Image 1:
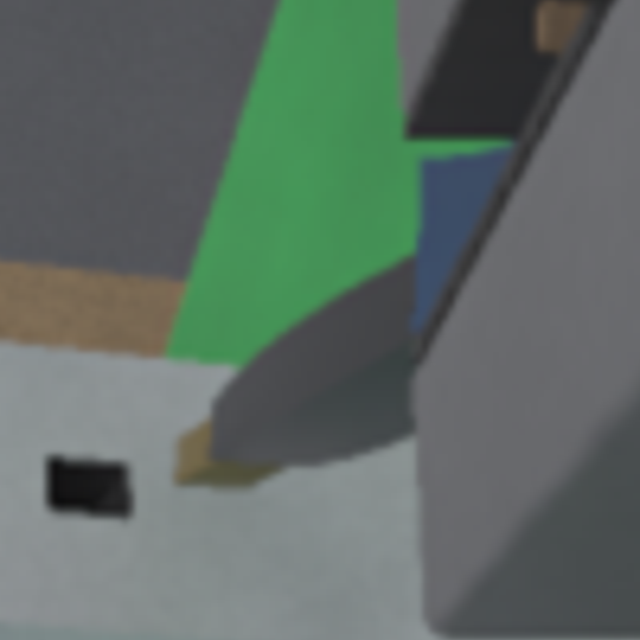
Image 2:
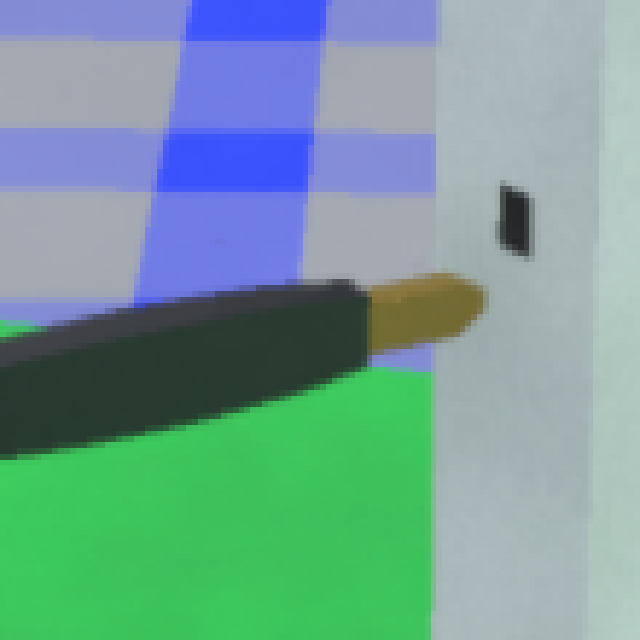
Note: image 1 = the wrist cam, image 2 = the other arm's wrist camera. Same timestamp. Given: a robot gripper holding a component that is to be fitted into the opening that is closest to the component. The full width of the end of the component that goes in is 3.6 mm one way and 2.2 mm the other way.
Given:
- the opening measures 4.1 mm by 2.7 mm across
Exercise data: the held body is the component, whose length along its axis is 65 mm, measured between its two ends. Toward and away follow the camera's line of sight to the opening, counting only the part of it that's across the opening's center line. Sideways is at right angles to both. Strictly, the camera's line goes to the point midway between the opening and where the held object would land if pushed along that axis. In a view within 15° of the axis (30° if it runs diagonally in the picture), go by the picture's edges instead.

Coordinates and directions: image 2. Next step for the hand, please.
Swing the component's rear end 9° down in the image and 9° towards the camera, pivoting on its leading end. Shift the component 4 mm up in the image and 2 mm towards the camera. Then slide it straight in.
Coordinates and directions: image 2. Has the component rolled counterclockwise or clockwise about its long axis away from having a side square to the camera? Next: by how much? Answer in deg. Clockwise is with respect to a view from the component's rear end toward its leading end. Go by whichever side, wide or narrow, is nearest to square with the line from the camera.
Hard to tell from this view: somewhere between 45° clockwise and 8° clockwise. I'd look again from closer, or from another side.
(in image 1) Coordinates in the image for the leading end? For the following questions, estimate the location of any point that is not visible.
[196, 473]
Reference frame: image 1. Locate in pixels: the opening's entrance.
[89, 487]
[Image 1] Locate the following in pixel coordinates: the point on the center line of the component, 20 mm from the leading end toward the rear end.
[361, 378]
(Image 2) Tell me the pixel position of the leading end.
[480, 298]
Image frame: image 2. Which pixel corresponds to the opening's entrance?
[516, 221]
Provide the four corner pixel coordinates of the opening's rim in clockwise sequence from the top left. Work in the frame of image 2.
[501, 184], [531, 198], [530, 258], [500, 244]
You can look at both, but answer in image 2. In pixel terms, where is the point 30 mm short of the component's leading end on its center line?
[38, 392]
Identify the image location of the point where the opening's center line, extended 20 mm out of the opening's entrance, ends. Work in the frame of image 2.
[270, 318]
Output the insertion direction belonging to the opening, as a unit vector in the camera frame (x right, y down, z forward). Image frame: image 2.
[0.74, -0.28, 0.62]
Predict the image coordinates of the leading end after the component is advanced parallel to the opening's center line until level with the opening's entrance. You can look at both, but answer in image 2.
[514, 284]
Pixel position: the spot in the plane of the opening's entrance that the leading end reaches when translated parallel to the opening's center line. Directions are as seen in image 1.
[174, 496]
